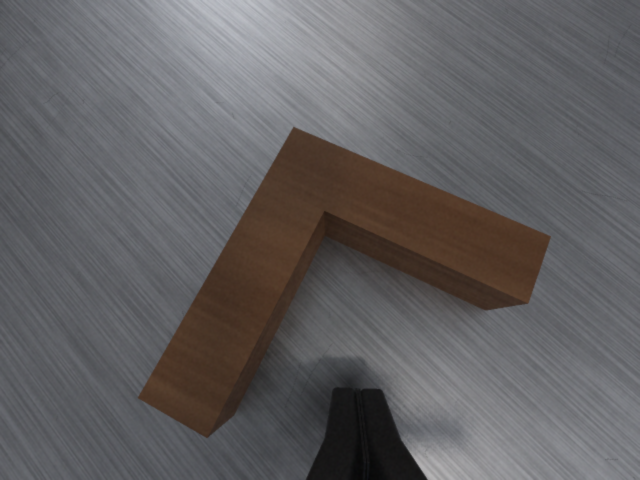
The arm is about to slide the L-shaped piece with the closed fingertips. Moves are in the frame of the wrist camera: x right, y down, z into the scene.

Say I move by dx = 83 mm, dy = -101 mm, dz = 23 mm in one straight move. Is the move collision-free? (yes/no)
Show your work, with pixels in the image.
Path of the gripper's tip: (356, 419) to (568, 124)
Height above the table: 14 mm to 17 mm
After 43 mm, a finger hits the L-shaped piece at (458, 280).
Answer: no
